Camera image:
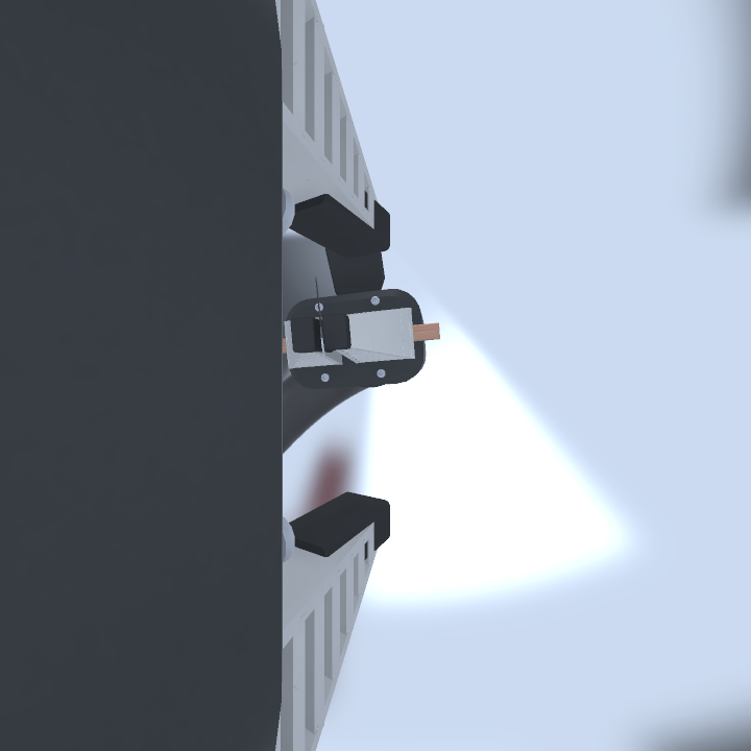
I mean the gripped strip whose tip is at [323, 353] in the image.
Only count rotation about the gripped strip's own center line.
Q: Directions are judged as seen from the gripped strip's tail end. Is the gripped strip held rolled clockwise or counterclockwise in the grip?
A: counterclockwise

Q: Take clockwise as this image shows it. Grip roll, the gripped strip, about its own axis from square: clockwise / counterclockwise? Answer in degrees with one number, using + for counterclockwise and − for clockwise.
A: -14.0

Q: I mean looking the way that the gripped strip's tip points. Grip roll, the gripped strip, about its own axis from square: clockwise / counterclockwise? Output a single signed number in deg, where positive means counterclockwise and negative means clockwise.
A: 14.0
